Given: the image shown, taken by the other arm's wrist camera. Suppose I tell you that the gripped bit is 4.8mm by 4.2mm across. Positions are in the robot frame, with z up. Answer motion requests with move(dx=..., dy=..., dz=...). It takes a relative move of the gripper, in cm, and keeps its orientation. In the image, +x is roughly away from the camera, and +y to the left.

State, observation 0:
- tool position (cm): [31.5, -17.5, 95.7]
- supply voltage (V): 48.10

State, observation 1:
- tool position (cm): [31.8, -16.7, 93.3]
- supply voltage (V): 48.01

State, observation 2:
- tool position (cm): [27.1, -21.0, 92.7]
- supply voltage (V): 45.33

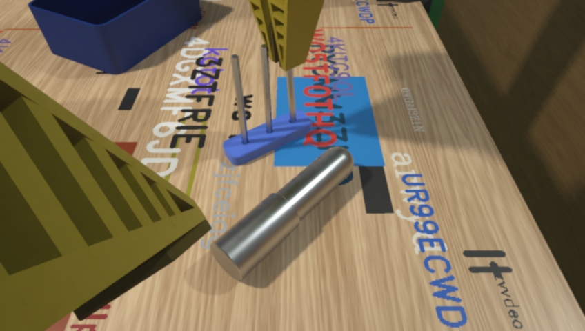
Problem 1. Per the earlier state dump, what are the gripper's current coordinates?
[27.1, -21.0, 92.7]

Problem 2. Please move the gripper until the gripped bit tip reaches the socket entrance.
move(dx=0.1, dy=0.1, dz=0.0)

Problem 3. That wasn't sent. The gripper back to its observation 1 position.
move(dx=4.7, dy=4.3, dz=0.6)

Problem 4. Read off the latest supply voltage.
45.33 V
